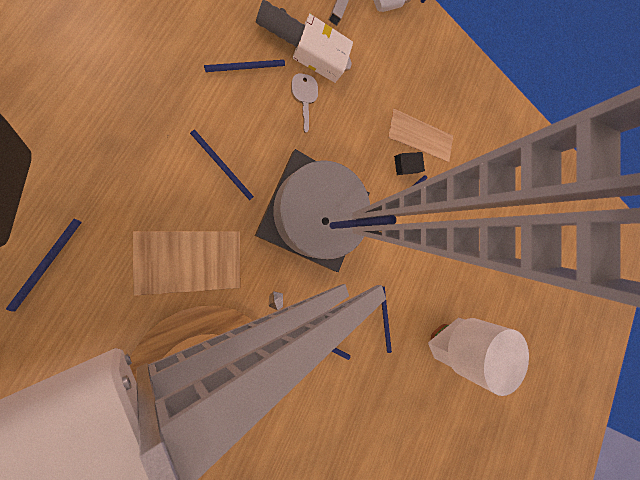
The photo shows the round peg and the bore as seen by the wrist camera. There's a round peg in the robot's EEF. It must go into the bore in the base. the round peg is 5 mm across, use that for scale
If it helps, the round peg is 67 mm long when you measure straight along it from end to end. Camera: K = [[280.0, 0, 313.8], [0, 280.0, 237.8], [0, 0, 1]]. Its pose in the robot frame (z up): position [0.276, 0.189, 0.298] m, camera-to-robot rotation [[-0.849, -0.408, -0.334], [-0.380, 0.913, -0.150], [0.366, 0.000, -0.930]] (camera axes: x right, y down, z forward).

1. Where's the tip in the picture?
[332, 225]

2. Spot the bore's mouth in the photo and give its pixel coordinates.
[325, 221]

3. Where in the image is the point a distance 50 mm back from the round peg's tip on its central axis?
[372, 221]

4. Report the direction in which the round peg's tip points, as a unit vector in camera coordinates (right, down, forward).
[-0.39, 0.00, 0.92]

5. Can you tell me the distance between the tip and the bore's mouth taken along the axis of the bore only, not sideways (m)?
0.0229 m

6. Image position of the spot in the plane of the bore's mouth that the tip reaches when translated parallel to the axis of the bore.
[320, 226]

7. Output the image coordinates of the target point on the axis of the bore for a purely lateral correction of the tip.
[338, 219]

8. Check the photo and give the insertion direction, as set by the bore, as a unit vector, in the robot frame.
[0.00, 0.00, -1.00]

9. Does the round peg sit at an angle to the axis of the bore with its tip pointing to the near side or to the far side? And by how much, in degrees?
Near side, 1 deg

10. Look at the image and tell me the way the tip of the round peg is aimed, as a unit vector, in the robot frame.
[0.02, 0.01, -1.00]

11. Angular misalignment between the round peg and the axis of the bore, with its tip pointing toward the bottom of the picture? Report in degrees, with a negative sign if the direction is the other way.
0

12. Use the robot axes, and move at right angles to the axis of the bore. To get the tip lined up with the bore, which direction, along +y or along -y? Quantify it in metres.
-y, 0.0060 m

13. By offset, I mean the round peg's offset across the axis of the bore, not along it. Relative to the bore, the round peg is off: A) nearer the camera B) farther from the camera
A

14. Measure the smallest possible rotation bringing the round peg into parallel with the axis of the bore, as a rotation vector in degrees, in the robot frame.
[-1, 1, 0]
